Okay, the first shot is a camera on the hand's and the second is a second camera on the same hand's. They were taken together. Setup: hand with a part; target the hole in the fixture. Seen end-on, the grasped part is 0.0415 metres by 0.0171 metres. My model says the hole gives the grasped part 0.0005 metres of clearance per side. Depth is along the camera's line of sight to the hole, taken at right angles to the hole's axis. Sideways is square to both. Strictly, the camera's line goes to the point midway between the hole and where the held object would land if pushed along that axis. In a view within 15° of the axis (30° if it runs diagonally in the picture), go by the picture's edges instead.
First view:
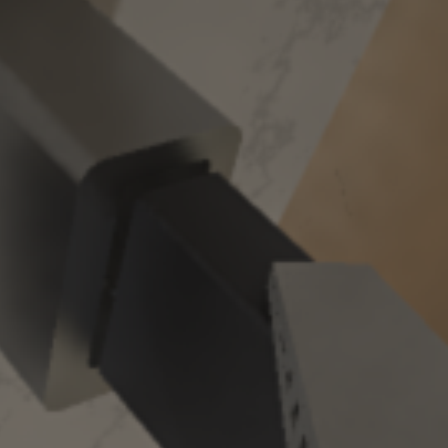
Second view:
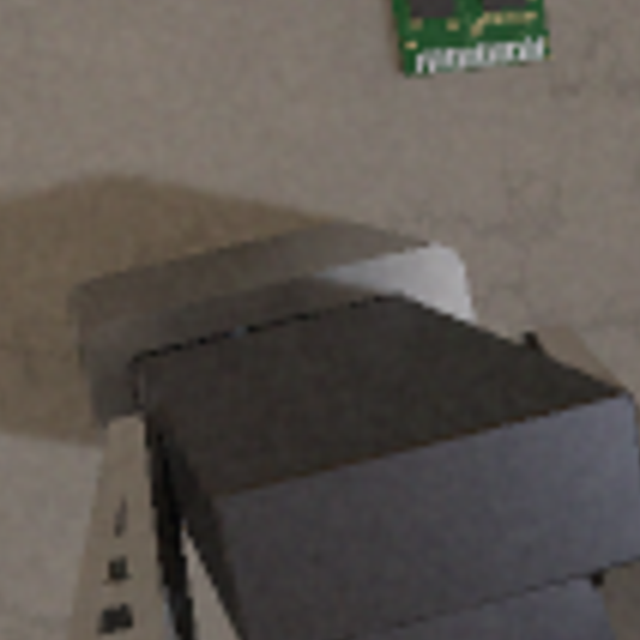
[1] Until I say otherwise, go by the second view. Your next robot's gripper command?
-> It's lined up and straight, so push it straight in.
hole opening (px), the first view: (145, 270)
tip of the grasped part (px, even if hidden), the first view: (154, 278)
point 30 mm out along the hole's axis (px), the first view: (252, 381)
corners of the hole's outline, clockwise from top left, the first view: (123, 182), (213, 156), (164, 343), (86, 371)
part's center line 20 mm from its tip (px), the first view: (223, 351)
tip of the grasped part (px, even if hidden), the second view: (284, 384)
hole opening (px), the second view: (281, 383)
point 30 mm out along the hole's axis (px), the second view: (324, 423)
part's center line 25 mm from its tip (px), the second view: (322, 417)
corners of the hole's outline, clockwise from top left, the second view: (124, 357), (409, 289), (432, 409), (152, 477)
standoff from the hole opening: 2.2 mm
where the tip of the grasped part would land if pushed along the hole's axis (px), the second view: (281, 381)
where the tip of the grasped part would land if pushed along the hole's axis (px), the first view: (147, 270)
